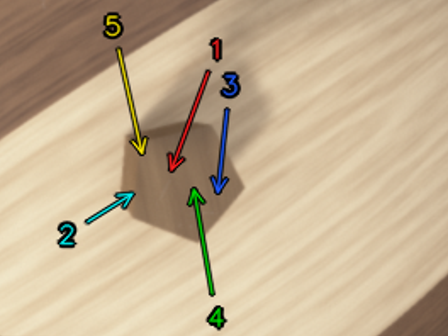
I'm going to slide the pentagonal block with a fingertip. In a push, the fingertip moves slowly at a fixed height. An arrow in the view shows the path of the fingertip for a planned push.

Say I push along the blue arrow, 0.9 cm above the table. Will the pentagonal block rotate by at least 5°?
Yes
